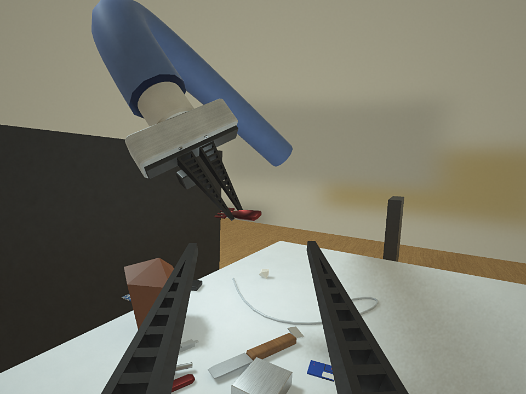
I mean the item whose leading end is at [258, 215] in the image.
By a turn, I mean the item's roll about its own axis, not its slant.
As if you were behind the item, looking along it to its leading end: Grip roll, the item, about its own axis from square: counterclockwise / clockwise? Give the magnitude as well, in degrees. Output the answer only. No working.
Clockwise, 12°

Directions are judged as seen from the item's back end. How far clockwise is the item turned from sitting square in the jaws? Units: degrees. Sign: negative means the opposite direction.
12

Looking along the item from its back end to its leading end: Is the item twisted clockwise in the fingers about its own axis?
Yes

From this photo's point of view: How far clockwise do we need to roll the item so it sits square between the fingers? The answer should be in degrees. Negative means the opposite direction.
12

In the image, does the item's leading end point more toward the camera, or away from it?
Toward
